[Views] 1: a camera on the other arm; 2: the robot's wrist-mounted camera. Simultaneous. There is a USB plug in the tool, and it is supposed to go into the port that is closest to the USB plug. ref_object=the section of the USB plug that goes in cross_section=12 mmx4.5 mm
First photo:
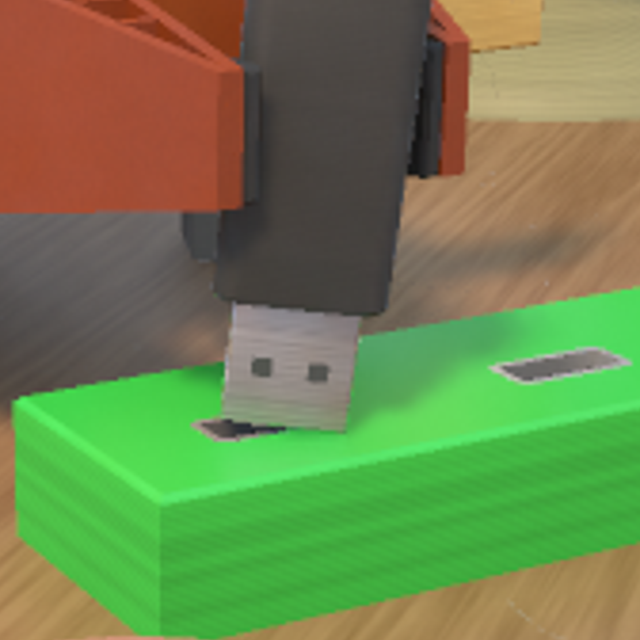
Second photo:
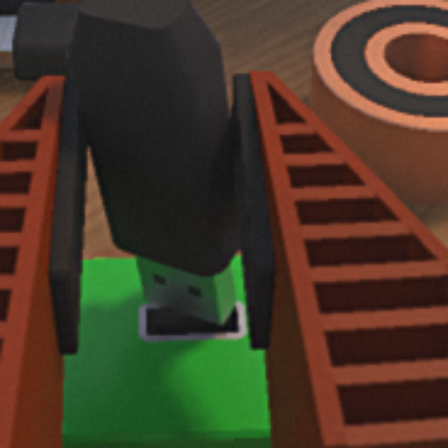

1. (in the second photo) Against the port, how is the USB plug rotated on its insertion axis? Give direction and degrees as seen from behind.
Clockwise 31°

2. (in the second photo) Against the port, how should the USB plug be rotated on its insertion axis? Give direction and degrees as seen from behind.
Anticlockwise 31°

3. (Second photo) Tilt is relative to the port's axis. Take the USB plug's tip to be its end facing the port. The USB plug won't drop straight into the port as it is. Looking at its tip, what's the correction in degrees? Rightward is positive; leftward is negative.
-7°

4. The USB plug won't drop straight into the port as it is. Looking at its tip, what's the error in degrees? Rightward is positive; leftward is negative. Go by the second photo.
+7°

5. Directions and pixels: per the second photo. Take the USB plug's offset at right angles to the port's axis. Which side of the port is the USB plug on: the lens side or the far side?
the far side

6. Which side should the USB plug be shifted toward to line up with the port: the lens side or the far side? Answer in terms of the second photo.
the lens side

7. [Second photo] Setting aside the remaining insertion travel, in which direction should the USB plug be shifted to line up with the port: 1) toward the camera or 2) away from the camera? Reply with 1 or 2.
1

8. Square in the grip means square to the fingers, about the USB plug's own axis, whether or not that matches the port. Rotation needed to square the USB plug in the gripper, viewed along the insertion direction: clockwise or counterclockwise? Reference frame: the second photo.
Counterclockwise
